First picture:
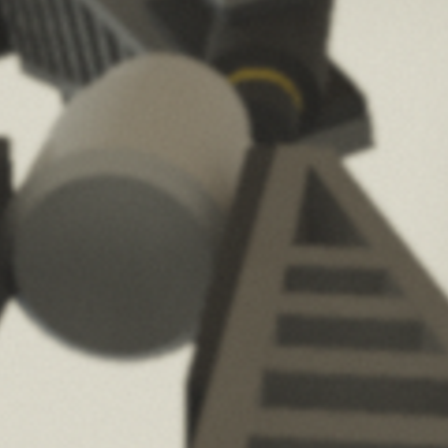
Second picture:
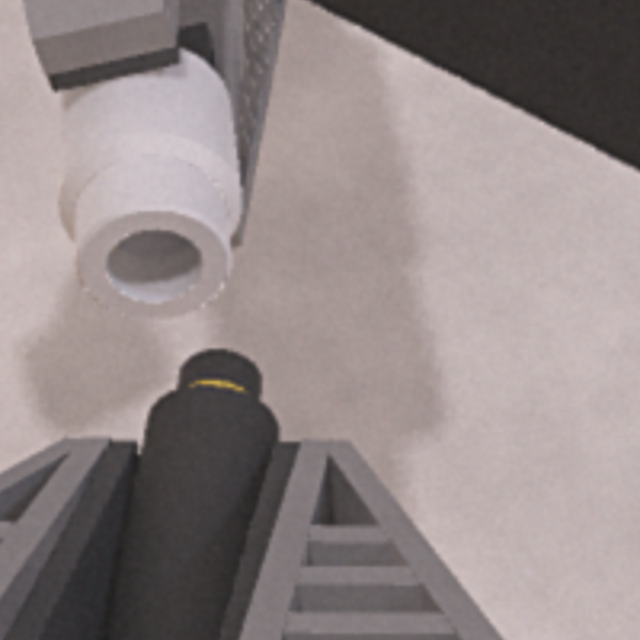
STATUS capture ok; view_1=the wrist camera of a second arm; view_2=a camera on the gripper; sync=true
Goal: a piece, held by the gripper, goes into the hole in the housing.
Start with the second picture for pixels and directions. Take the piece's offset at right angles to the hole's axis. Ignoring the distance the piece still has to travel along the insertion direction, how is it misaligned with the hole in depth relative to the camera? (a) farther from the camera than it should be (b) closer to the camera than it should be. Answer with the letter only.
a

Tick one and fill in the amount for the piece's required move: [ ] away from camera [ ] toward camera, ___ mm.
Toward camera, 5 mm

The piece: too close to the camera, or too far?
Too far

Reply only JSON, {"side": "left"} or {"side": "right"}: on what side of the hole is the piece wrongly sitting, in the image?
{"side": "right"}

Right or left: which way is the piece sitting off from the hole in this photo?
right

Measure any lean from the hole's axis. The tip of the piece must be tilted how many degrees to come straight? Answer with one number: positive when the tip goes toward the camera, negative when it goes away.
-2°

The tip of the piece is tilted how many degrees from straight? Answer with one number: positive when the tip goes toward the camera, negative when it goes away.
+2°

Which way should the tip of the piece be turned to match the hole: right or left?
Left

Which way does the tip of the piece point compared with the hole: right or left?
Right
